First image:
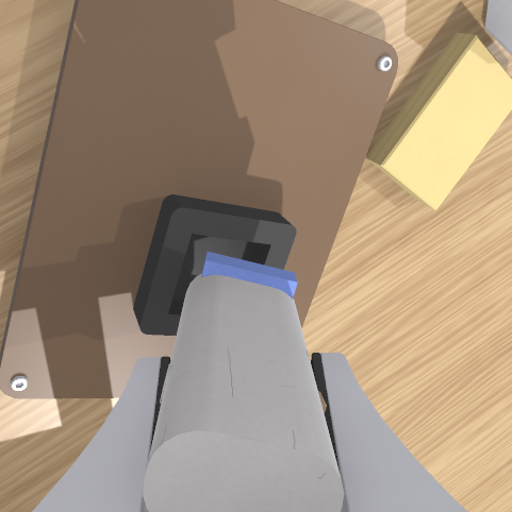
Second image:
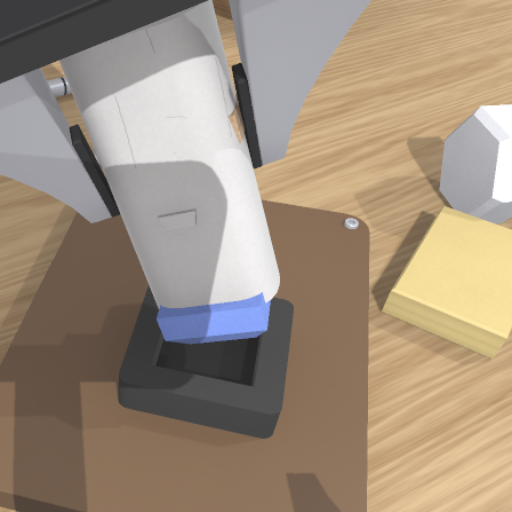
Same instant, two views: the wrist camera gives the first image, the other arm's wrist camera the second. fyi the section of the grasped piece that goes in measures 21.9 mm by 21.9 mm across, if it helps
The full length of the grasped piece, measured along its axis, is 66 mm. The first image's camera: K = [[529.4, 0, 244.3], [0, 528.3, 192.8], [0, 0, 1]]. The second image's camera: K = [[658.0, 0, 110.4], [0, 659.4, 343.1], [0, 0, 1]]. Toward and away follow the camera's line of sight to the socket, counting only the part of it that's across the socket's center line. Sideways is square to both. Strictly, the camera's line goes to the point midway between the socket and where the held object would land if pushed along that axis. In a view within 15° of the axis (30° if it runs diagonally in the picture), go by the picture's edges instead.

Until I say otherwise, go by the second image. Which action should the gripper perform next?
Swing the grasped piece's rear end 22 degrees right and 3 degrees toward the camera, pivoting on its tip. Shift the grasped piece 3 mm left. Then push it straight in.
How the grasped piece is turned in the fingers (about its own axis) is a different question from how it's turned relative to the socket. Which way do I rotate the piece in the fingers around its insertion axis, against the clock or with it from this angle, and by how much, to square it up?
Against the clock, 16°
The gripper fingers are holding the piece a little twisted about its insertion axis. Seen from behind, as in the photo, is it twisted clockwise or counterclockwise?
Clockwise
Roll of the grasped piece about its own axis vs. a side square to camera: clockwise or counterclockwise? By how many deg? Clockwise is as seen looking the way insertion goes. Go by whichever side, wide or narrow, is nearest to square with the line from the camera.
Clockwise, 18 degrees
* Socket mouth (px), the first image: (220, 278)
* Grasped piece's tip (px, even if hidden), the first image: (239, 294)
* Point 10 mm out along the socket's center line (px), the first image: (233, 298)
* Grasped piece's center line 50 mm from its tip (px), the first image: (242, 419)
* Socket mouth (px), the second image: (210, 338)
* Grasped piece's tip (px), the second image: (226, 318)
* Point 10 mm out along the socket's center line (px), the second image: (216, 308)
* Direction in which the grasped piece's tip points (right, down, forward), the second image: [0.35, 0.72, 0.60]
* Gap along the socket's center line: 8 mm
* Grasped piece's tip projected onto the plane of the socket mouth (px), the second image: (221, 341)
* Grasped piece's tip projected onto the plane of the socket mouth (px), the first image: (229, 280)
